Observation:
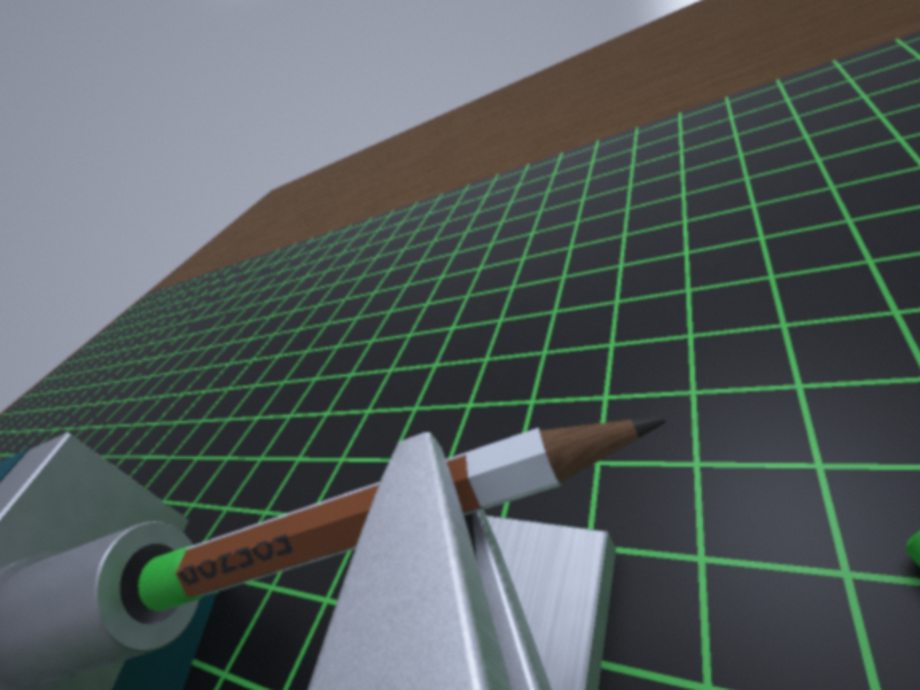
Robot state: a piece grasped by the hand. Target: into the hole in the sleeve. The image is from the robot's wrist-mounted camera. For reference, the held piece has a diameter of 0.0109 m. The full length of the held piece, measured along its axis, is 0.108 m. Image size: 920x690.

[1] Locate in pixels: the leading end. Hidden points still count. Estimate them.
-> (158, 583)

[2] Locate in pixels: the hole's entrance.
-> (155, 582)

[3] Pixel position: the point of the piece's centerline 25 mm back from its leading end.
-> (252, 553)

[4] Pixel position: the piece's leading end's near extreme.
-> (139, 590)

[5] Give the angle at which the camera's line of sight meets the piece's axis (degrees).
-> 41

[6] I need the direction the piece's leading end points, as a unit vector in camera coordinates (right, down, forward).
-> [-0.90, 0.36, 0.23]

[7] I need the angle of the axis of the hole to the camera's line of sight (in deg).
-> 41

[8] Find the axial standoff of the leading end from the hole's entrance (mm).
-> 2

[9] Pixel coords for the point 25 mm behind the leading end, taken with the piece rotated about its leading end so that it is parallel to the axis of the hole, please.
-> (252, 552)

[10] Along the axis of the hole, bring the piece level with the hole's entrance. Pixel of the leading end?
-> (149, 586)

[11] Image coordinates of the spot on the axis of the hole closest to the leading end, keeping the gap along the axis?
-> (163, 579)

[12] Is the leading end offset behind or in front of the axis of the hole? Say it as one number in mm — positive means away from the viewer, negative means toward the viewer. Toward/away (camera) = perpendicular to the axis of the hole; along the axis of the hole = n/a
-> -1

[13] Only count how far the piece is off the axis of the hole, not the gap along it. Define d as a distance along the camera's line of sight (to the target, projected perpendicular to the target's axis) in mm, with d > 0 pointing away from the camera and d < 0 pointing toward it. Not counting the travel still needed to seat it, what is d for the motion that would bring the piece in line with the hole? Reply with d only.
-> 1

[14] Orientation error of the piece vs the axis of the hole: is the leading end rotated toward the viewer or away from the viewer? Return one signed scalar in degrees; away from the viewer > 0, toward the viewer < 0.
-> 0
